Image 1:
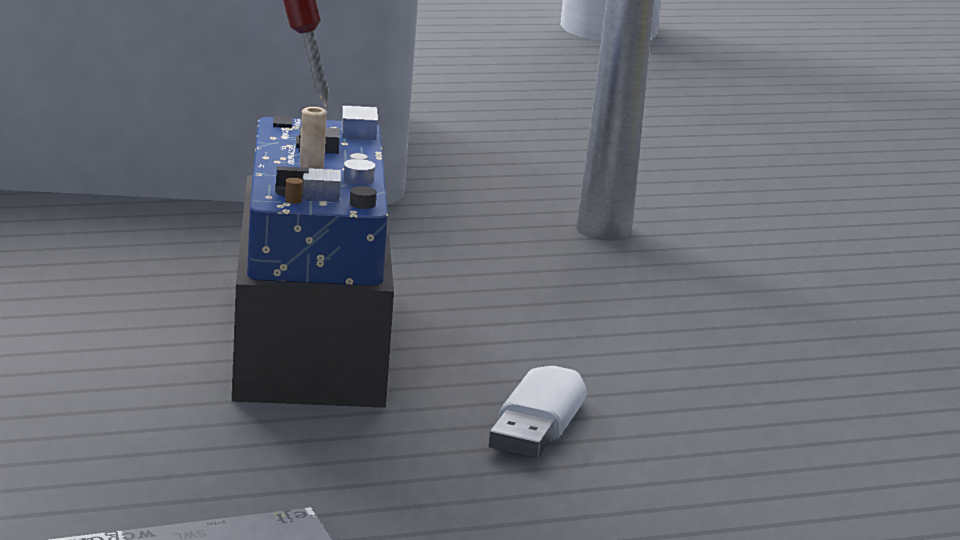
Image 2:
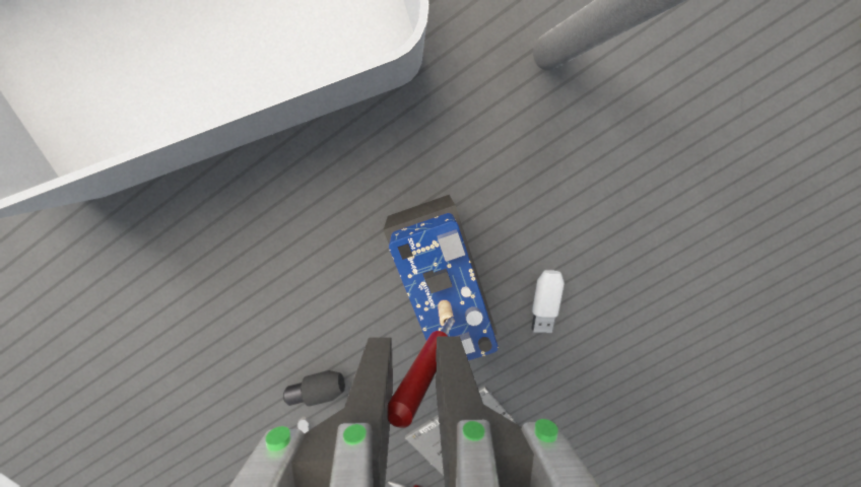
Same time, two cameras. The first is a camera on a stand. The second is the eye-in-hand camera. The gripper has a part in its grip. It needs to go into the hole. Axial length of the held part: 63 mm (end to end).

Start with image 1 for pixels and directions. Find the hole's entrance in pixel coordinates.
[314, 110]
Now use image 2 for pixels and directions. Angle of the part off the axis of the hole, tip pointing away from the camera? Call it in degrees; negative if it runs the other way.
7.8
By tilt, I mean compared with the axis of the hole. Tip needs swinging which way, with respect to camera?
Toward the camera.
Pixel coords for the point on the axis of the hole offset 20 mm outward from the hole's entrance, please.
[452, 349]
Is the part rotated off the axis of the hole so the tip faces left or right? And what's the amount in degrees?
right, 18.4°
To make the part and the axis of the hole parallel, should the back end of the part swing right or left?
right
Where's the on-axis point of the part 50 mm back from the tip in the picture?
[412, 389]
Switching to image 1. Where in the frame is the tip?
[326, 107]
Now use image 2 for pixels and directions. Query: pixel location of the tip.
[452, 316]
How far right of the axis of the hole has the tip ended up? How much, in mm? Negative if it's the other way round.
2.6
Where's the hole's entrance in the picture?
[447, 321]
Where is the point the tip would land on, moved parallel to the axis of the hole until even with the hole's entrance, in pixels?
[452, 316]
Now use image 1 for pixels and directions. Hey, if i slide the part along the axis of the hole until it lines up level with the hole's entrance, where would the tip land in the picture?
[326, 108]
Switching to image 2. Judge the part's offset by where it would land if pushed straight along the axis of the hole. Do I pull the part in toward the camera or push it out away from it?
Push it out away from the camera, 2.2 mm.
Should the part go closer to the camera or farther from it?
Farther
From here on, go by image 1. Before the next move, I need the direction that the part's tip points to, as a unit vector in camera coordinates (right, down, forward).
[0.23, 0.95, 0.22]
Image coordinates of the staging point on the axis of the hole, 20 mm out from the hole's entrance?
[318, 29]
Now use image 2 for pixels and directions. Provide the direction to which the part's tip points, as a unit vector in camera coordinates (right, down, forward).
[0.29, -0.22, 0.93]
